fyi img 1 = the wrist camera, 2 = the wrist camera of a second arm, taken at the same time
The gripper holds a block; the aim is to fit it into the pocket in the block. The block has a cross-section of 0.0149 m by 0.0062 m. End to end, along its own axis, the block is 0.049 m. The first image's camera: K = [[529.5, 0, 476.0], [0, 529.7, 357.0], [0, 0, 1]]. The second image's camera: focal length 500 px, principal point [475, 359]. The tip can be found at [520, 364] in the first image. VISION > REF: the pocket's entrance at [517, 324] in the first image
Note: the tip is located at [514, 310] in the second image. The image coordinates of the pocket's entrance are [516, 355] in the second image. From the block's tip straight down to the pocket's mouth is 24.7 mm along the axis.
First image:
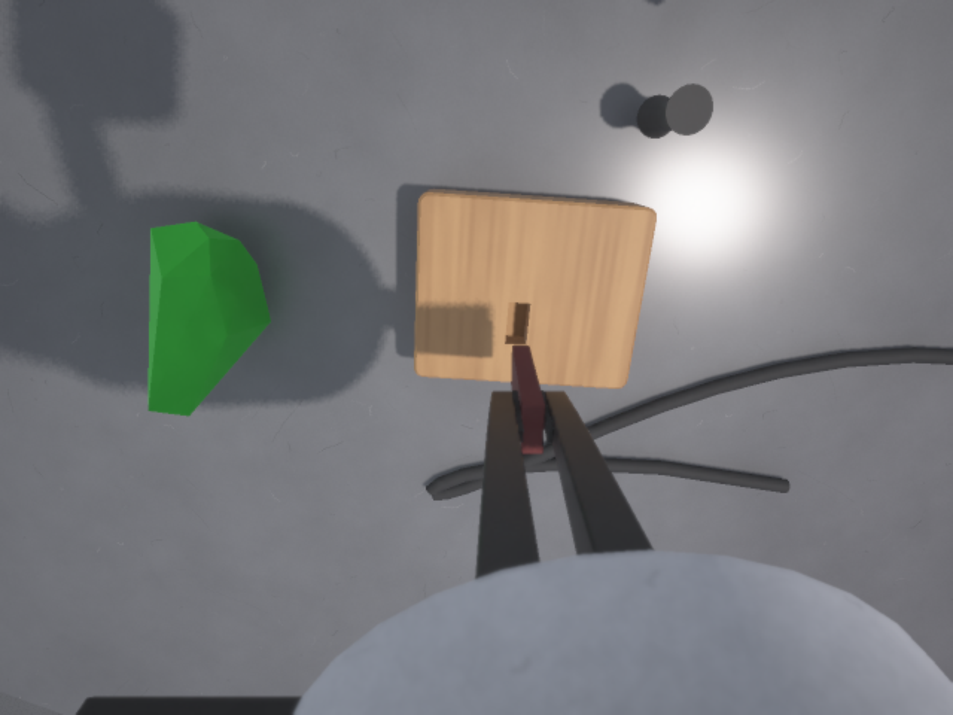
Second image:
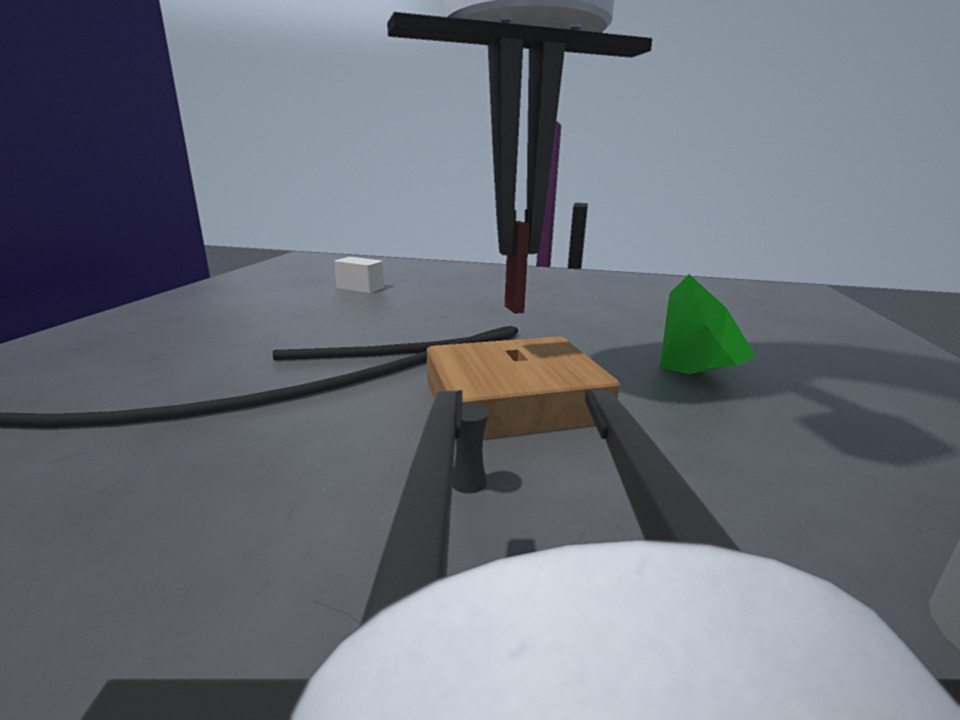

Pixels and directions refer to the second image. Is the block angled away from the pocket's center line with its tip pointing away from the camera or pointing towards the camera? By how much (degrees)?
0°
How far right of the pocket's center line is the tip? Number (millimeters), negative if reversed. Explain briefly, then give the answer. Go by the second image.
Tip at [514, 310], pocket at [516, 355]
Gap along the axis ≈ 24.7 mm
Pushed straight in, it lands at [512, 350]
Its miss has a component of 4.5 px left
Scale that way ≈ 1.73 px/mm
Offset = 4.5 / 1.73 = 2.6 mm
Answer: -2.6
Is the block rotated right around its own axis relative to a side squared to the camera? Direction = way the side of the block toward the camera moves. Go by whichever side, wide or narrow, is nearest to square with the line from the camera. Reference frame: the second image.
Yes
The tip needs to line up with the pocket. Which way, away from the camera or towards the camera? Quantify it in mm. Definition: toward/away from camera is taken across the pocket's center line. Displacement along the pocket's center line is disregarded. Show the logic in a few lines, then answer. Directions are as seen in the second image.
The second image: tip at [514, 310], pocket at [516, 355]
The first image: tip at [520, 364], pocket at [517, 324]
Let g be the gap along the axis, d the offset away from the second image's camera, and s the offset to the right in the second image
s ≈ -2.6 mm
In the second image it looks 25.6 mm out along the axis: 0.93 g + 0.37 d = 25.6
In the first image it looks 14.5 mm out along the axis: 0.31 g + 0.75 d - 0.58 s = 14.5
Solving: g = 24.7 mm, d = 7.1 mm
Answer: Towards, 7.1 mm
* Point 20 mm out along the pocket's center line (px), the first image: [521, 340]
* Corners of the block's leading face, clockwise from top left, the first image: [511, 345], [529, 345], [527, 383], [511, 383]
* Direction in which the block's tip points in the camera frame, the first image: [0.01, -0.36, 0.93]
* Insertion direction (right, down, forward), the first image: [0.01, -0.36, 0.93]
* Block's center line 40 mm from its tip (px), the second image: [517, 238]
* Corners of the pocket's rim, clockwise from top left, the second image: [504, 350], [518, 349], [528, 360], [514, 361]
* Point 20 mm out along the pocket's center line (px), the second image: [518, 322]
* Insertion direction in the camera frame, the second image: [-0.02, 0.93, 0.38]
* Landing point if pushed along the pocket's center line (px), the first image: [515, 342]
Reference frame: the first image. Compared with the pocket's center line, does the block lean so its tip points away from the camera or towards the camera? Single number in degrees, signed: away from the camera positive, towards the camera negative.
0
